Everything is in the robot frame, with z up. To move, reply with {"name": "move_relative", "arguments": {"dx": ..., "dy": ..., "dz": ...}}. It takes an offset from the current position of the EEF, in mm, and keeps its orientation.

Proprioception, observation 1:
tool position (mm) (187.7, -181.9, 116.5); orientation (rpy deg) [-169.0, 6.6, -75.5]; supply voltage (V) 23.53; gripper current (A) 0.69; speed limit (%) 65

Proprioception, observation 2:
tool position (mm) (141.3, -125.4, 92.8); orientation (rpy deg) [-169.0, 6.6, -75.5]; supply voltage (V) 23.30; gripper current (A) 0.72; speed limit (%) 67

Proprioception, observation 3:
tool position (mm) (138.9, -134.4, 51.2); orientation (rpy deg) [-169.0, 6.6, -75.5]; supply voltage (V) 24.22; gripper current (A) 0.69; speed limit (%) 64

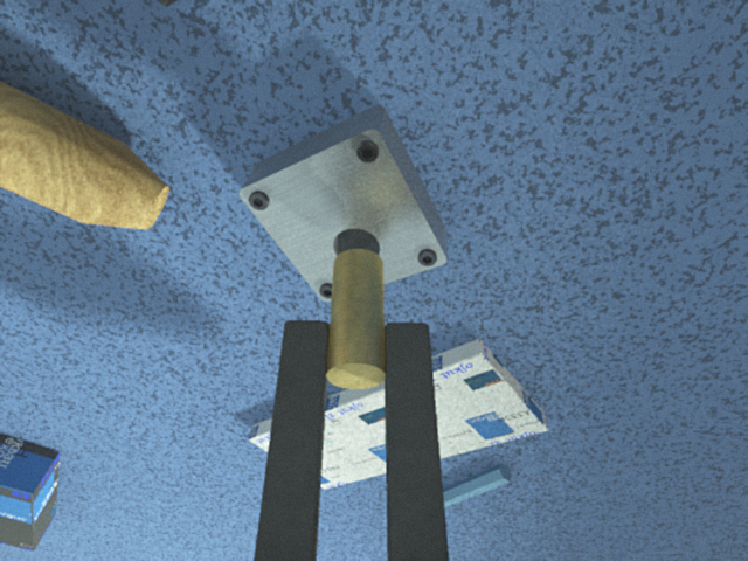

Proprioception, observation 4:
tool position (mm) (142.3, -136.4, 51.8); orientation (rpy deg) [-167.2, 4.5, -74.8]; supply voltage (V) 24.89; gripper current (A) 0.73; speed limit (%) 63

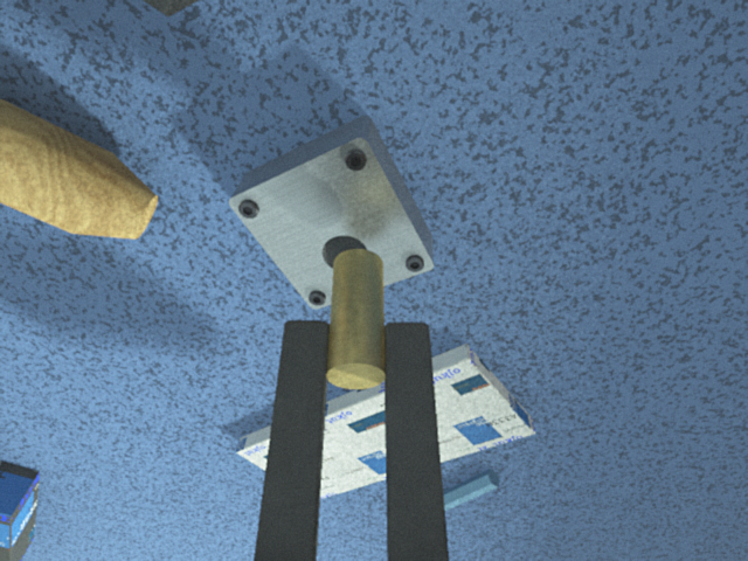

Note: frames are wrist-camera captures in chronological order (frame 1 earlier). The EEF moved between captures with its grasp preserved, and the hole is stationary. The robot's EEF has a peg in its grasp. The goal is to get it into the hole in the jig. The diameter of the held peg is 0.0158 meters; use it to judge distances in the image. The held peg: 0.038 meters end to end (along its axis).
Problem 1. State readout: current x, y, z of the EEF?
(142.3, -136.4, 51.8)
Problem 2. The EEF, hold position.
{"name": "move_relative", "arguments": {"dx": 0.0, "dy": 0.0, "dz": 0.0}}
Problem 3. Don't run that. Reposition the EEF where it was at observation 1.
{"name": "move_relative", "arguments": {"dx": 45.4, "dy": -45.5, "dz": 64.7}}
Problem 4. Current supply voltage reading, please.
24.89 V
